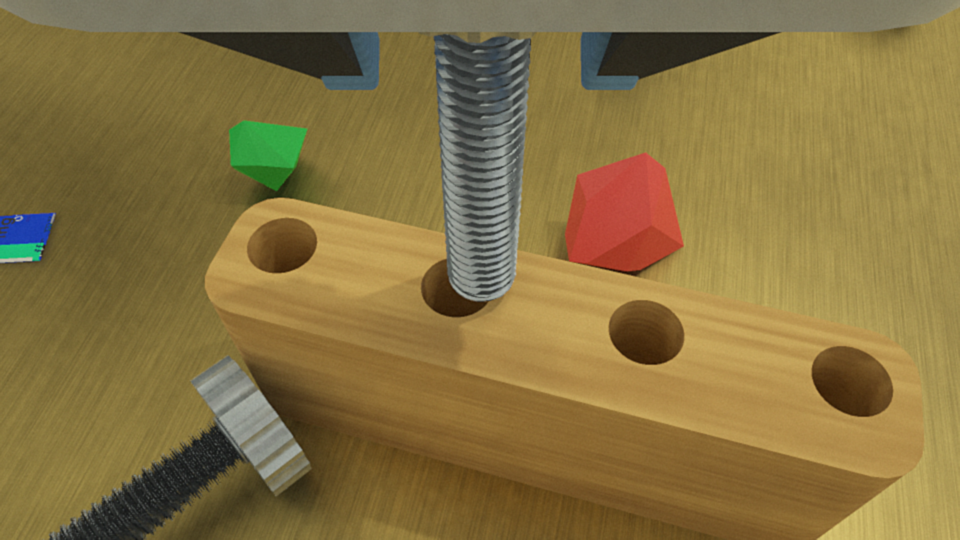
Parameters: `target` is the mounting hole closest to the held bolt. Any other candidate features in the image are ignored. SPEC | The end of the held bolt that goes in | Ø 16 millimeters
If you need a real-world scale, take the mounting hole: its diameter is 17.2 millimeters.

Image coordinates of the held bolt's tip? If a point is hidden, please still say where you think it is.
x=481, y=275

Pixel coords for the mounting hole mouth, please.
x=457, y=286

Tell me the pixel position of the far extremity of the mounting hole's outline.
x=456, y=257

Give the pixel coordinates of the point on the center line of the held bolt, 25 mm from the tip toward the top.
x=481, y=205

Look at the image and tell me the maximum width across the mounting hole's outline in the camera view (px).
72

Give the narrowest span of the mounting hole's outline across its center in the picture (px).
60

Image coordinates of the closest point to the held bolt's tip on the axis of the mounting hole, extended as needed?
x=456, y=276

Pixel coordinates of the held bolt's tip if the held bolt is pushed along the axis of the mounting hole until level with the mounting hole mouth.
x=481, y=284

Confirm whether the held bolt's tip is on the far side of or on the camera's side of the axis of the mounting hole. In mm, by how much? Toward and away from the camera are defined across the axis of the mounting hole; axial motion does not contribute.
0.3 mm to the far side

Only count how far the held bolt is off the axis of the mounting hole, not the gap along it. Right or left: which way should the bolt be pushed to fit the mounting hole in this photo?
It should be pushed to the left.

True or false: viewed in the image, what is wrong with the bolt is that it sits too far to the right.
True

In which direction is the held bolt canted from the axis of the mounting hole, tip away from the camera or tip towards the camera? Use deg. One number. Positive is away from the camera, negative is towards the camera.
0

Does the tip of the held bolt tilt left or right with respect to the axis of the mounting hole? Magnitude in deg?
0°
